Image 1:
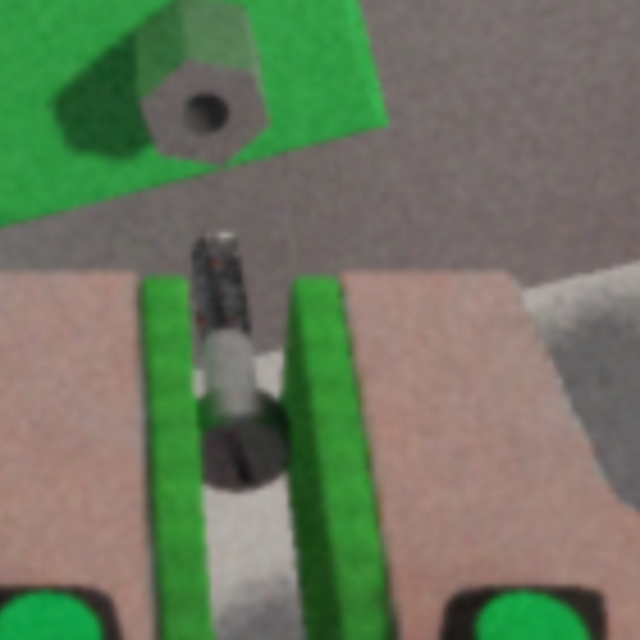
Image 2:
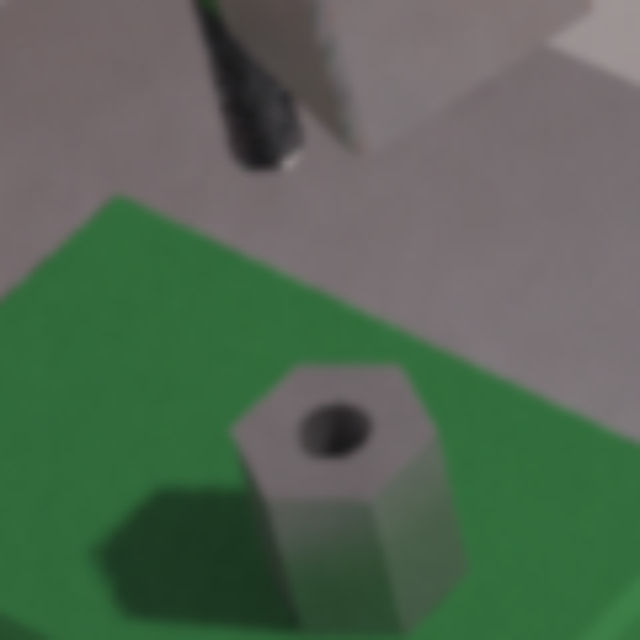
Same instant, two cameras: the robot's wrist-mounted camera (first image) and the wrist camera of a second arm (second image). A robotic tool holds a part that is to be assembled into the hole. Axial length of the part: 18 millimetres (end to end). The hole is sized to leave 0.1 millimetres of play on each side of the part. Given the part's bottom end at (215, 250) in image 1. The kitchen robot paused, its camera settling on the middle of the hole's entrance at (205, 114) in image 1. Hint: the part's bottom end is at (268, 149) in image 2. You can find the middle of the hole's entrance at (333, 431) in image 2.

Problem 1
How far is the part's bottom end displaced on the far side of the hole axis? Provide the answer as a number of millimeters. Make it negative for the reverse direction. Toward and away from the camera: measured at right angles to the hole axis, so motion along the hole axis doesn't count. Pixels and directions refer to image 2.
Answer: 0.5
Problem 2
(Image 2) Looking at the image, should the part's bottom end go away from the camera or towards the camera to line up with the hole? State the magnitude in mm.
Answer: towards, 0.5 mm
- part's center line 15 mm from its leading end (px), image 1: (234, 420)
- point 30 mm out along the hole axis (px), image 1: (241, 420)
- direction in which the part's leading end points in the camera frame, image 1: [0.00, -0.58, 0.82]
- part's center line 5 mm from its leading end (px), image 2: (244, 53)
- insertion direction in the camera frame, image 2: [0.08, 0.61, 0.78]
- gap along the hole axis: 15.4 mm
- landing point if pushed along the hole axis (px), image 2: (337, 421)
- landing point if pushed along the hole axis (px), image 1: (199, 108)
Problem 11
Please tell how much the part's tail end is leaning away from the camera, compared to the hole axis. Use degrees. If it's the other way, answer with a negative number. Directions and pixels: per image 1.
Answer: 0.0
